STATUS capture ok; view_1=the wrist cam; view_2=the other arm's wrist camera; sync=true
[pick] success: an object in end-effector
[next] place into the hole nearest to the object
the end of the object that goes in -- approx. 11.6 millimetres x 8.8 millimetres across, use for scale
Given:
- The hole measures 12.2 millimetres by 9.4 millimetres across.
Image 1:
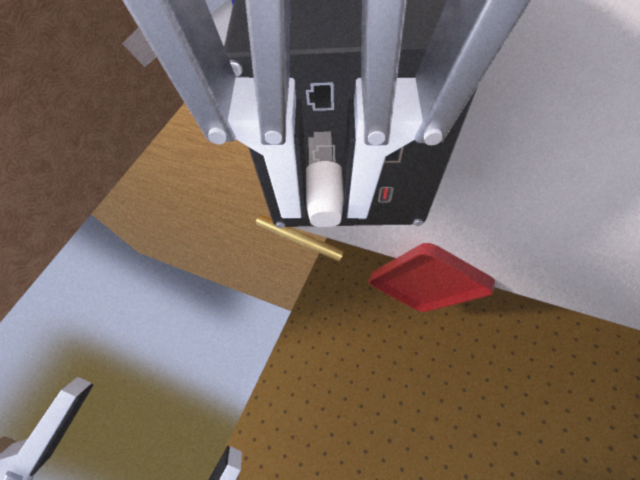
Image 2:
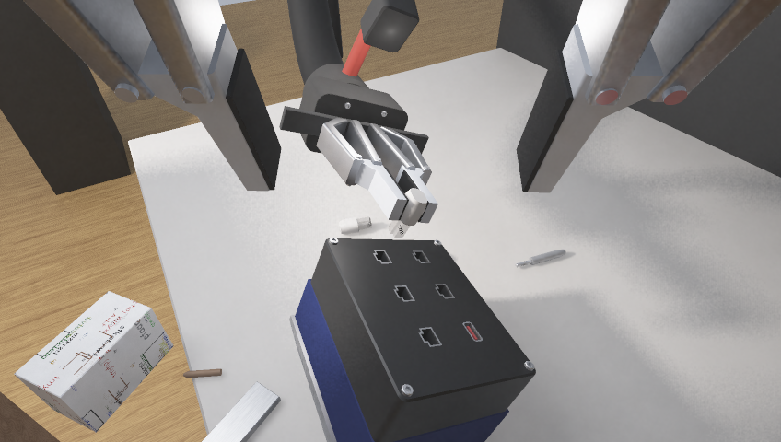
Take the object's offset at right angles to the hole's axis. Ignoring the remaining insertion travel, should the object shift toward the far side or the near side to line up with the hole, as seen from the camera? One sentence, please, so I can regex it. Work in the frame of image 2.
It should shift toward the far side.
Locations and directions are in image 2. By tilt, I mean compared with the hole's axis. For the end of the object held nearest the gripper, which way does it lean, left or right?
right
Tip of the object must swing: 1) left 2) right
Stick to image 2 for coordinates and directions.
2
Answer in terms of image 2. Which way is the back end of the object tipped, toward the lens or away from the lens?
Toward the lens
